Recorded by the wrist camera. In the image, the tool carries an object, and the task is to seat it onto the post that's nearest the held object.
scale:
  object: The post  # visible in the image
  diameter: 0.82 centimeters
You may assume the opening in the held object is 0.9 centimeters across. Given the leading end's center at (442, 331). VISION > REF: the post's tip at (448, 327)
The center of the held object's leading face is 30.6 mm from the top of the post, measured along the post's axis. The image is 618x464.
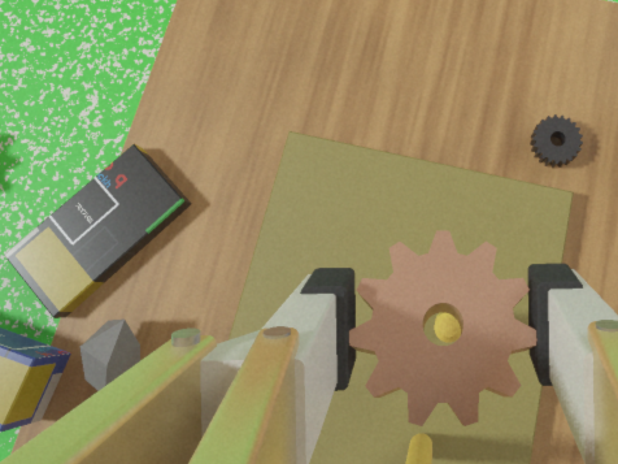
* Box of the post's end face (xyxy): [439, 317, 457, 337]
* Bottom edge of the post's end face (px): (448, 337)
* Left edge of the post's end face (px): (439, 327)
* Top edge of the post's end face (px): (448, 317)
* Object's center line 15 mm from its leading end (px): (442, 325)
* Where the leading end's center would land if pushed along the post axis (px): (441, 327)

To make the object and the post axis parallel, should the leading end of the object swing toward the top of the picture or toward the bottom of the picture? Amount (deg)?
Up, 7°

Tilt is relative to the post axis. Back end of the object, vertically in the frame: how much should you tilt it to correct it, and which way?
7°, down

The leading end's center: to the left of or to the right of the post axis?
Left

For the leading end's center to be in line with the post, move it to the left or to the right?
Right
